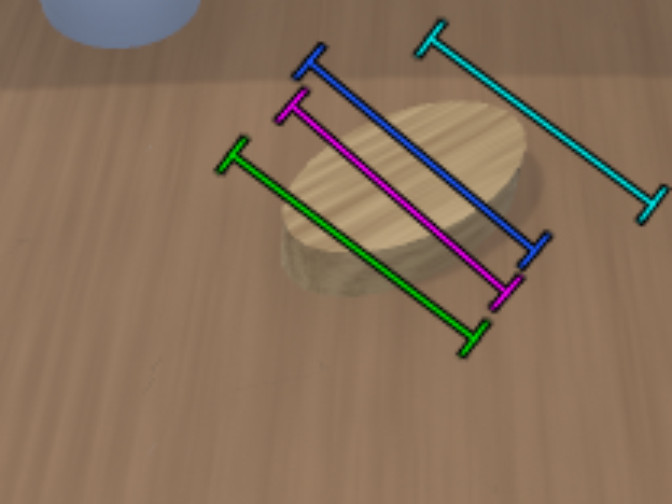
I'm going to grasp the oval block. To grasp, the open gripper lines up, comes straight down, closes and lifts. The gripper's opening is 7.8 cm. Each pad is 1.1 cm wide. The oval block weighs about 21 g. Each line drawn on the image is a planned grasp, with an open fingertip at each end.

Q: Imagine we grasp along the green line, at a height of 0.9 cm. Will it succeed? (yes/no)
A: yes
